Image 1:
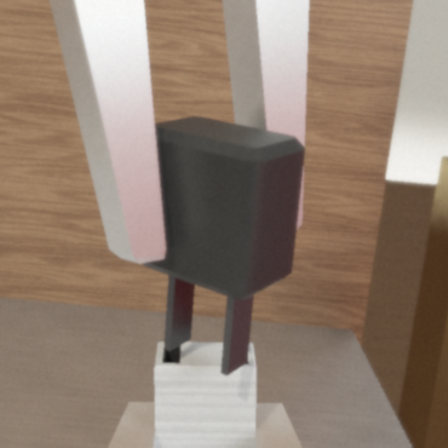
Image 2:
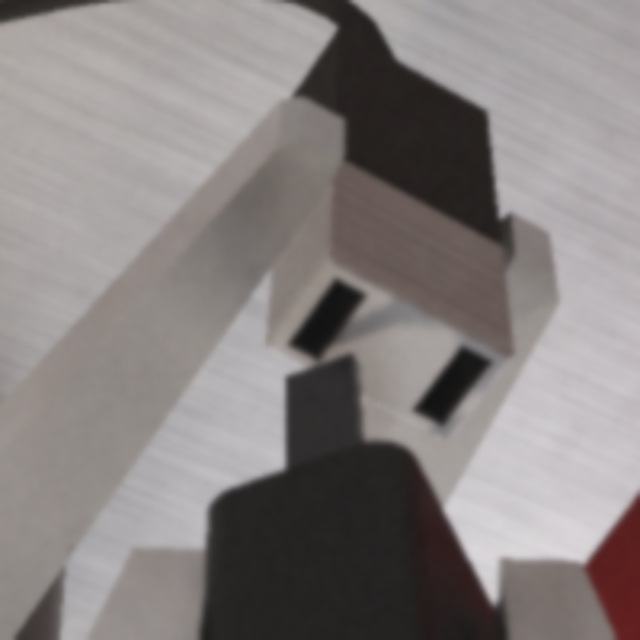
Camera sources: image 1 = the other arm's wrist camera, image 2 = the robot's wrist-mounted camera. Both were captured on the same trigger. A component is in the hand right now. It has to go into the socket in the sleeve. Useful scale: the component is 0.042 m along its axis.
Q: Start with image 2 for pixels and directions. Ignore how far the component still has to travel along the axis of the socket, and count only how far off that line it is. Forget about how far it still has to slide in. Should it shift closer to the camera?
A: Yes
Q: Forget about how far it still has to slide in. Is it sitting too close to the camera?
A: No
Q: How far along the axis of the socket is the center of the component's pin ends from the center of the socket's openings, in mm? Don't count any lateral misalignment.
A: 2.4 mm
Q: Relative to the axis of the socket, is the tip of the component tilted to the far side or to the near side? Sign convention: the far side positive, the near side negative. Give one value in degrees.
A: -4
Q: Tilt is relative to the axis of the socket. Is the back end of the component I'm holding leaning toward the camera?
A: No.
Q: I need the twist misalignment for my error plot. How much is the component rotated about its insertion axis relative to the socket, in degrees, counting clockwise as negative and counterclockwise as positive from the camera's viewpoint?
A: -36°
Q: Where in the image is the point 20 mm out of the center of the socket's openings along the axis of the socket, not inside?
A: (392, 504)
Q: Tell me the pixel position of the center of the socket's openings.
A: (390, 353)
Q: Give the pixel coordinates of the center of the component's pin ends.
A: (350, 421)
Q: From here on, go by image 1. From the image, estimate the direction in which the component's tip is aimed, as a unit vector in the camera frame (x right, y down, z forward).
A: [-0.07, 0.97, 0.24]
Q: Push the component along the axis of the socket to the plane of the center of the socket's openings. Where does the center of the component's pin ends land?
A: (204, 369)
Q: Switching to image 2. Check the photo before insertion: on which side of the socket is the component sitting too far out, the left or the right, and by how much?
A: The left, 3.4 mm
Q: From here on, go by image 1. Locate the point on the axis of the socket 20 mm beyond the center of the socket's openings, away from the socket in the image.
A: (205, 253)
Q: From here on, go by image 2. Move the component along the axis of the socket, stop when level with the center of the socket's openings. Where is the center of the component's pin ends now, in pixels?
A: (350, 404)
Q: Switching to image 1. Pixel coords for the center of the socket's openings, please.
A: (205, 353)
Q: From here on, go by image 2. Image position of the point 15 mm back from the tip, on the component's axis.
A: (357, 546)
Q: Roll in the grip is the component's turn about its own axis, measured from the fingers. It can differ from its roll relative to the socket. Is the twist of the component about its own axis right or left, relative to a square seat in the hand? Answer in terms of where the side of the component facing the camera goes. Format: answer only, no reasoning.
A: Left
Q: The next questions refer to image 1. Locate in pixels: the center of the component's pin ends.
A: (204, 357)
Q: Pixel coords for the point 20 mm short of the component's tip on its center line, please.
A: (213, 253)
